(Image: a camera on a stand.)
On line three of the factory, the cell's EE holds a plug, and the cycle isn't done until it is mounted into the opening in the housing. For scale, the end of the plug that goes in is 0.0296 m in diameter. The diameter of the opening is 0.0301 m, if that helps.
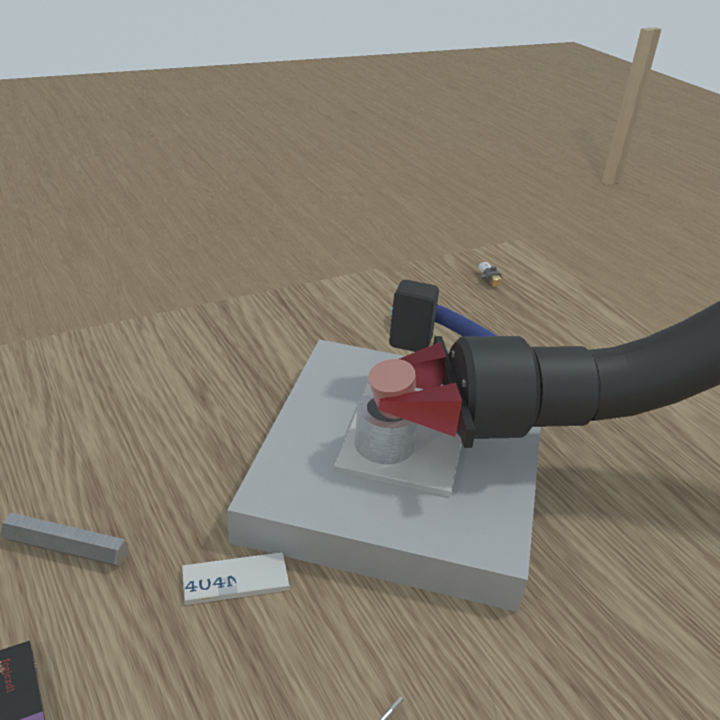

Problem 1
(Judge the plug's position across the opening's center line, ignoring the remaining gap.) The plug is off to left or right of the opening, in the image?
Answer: Right
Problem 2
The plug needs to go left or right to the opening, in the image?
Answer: Left
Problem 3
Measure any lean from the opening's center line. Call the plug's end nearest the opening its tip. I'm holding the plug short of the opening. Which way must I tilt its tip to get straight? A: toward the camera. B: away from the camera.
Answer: A
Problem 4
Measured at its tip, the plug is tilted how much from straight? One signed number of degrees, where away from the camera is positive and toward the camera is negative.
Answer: +10°
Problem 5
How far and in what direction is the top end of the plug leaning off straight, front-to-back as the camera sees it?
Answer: 10° toward the camera
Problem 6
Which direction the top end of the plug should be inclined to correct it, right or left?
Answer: It should be inclined to the right.
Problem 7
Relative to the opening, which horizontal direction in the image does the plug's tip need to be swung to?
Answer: Left
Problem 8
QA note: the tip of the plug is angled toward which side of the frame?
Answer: Right
